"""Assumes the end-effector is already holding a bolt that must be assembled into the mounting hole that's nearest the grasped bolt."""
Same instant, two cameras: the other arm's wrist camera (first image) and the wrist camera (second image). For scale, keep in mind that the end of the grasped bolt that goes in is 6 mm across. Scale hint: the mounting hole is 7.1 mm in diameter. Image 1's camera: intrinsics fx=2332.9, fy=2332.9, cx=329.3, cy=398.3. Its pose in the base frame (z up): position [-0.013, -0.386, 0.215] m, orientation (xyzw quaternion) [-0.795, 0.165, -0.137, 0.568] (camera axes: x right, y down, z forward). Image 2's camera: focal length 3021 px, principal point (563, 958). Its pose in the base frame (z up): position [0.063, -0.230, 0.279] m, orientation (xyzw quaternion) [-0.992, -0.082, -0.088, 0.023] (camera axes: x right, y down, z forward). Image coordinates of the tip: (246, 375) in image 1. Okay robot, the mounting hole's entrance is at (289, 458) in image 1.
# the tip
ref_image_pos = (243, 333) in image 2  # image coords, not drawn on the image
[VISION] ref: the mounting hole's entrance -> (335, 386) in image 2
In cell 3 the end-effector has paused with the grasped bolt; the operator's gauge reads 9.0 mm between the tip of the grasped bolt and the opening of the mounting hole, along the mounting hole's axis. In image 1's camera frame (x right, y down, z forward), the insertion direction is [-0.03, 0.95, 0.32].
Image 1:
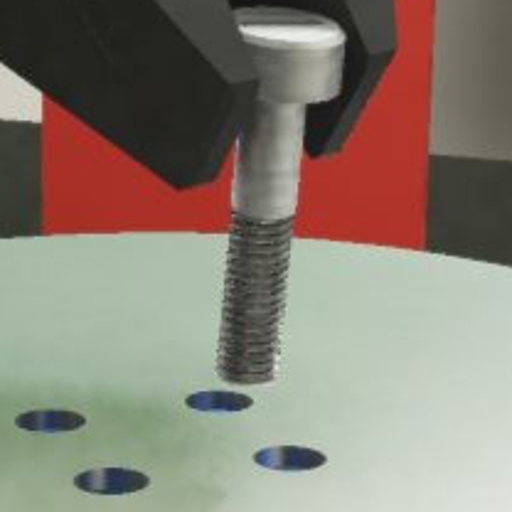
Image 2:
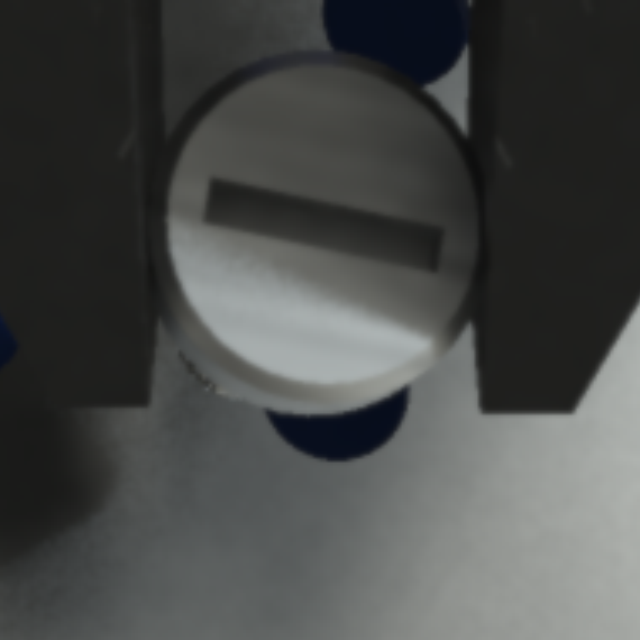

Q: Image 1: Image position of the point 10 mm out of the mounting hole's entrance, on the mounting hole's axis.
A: (292, 357)
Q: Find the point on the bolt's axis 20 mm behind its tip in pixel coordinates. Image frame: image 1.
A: (266, 171)
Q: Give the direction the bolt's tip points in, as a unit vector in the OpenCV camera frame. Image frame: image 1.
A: [-0.11, 0.90, 0.41]
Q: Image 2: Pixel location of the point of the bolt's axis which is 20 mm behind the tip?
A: (285, 276)
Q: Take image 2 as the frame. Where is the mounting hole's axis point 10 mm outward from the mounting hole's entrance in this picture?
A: (359, 336)
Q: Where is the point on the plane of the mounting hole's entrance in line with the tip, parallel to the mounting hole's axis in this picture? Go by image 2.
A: (228, 378)
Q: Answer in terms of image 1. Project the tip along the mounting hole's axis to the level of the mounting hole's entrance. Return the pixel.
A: (244, 466)
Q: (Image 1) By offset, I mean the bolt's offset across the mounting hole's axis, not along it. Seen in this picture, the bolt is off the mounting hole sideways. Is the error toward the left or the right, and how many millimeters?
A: Toward the left, 4.3 mm
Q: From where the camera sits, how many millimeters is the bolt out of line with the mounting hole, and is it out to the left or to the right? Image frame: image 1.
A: 4.3 mm, to the left
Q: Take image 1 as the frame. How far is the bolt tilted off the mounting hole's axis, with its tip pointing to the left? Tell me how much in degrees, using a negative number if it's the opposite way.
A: 4
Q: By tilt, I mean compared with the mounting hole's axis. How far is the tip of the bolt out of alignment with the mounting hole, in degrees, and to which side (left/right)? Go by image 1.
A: 4 degrees, left
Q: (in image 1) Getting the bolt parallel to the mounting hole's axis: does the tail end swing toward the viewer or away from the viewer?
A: Away
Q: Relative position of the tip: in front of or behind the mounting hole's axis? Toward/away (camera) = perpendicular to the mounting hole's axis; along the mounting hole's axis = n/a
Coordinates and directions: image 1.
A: In front
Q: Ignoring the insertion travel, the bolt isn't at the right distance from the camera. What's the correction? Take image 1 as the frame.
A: Move it farther from the camera.
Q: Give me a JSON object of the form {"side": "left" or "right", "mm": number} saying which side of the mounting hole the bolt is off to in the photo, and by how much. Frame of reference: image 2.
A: {"side": "left", "mm": 5.0}
